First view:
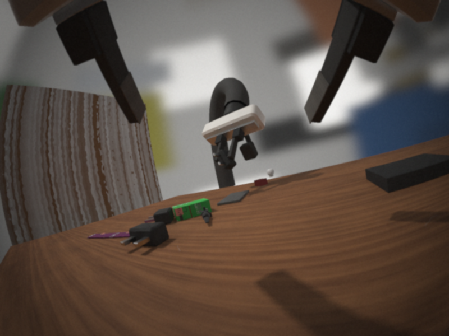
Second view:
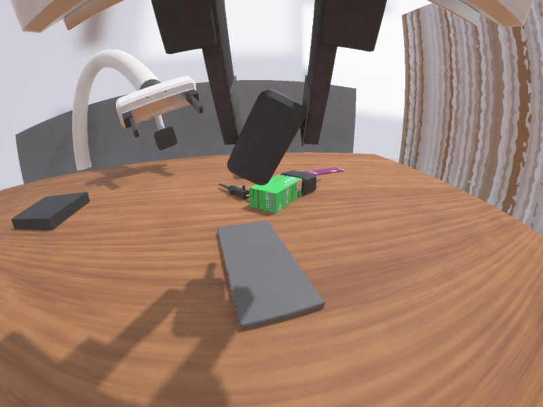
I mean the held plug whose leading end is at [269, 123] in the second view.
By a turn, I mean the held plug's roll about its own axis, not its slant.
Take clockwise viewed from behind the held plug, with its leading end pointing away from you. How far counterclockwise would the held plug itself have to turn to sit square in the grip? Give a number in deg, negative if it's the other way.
27
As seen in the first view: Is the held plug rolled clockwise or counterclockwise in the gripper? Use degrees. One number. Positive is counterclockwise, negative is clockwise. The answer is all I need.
27
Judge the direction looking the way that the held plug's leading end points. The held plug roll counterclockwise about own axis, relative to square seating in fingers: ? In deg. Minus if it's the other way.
-27
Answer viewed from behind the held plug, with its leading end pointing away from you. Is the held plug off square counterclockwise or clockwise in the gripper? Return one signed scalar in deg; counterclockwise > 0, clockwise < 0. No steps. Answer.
-27
